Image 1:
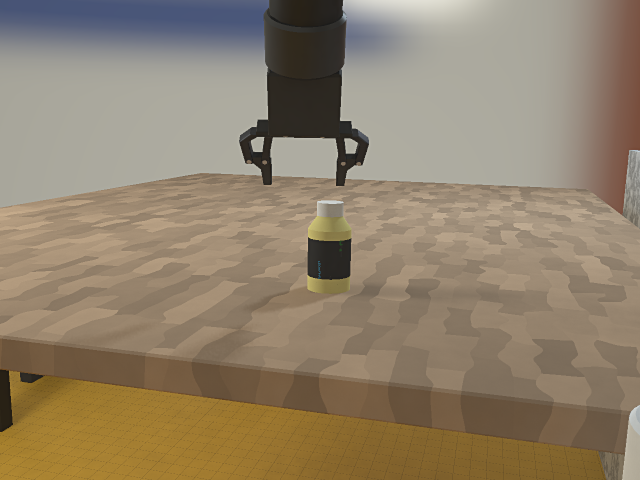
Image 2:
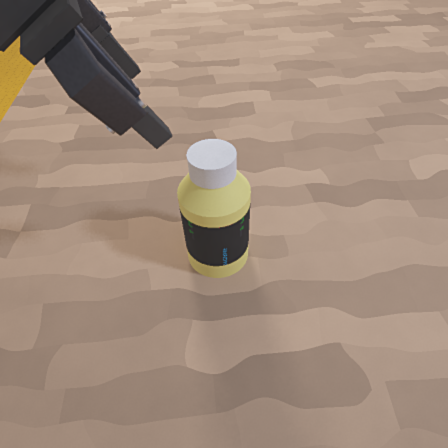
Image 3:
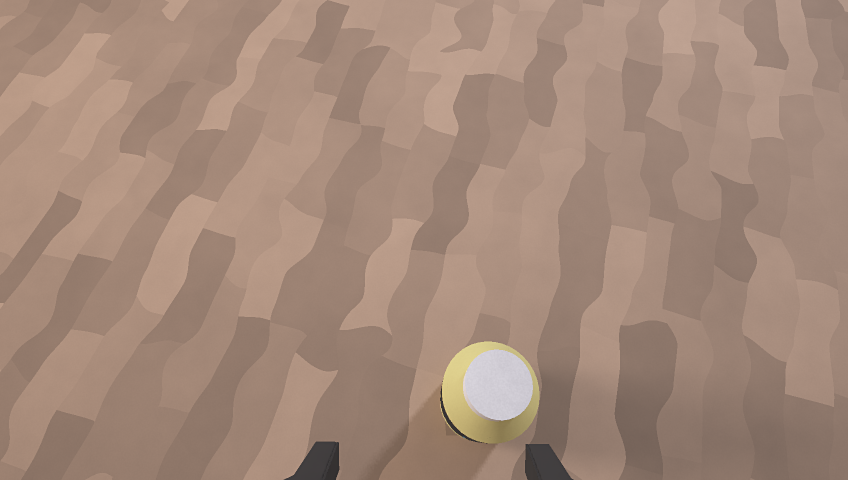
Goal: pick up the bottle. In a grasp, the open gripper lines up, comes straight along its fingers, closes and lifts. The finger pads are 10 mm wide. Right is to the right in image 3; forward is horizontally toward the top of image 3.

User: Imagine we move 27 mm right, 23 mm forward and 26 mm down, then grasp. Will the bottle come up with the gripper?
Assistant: Yes

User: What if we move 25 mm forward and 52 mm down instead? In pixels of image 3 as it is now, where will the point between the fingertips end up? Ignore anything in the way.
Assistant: (431, 393)

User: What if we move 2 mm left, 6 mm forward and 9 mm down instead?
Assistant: (427, 437)
